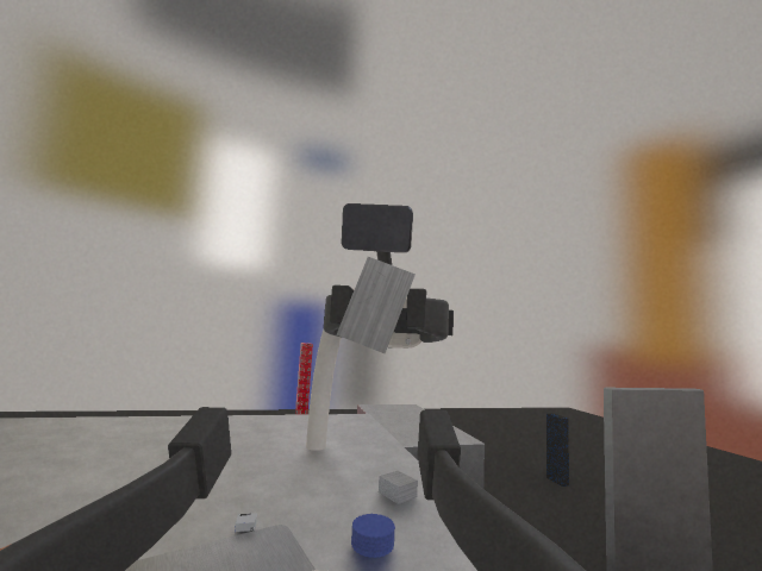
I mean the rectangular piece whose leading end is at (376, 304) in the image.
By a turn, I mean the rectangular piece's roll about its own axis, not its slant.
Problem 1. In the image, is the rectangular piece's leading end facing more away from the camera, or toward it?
toward

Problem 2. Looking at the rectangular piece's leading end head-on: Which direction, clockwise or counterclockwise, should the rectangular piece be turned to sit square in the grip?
counterclockwise

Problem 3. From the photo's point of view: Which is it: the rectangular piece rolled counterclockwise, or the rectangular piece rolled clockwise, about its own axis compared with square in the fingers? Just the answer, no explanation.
clockwise
